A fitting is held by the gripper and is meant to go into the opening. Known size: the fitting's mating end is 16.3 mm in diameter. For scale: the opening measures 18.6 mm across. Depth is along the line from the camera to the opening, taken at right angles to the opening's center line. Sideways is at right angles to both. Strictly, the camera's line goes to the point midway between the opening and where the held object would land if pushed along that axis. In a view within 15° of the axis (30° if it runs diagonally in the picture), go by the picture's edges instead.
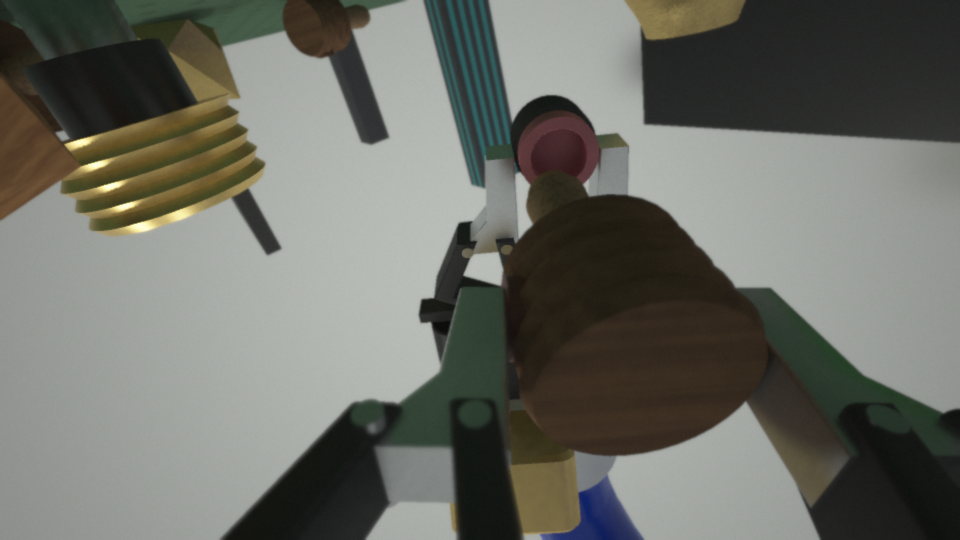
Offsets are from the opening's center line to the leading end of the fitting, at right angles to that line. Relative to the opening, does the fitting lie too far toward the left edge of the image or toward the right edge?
It lies too far toward the left edge.
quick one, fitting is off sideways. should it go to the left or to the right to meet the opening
to the right
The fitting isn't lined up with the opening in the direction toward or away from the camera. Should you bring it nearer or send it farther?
Nearer
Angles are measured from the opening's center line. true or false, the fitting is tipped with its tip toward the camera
true
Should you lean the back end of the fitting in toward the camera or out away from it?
toward
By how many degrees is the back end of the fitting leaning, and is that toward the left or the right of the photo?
2°, toward the right.
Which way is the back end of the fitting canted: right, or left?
It's canted right.
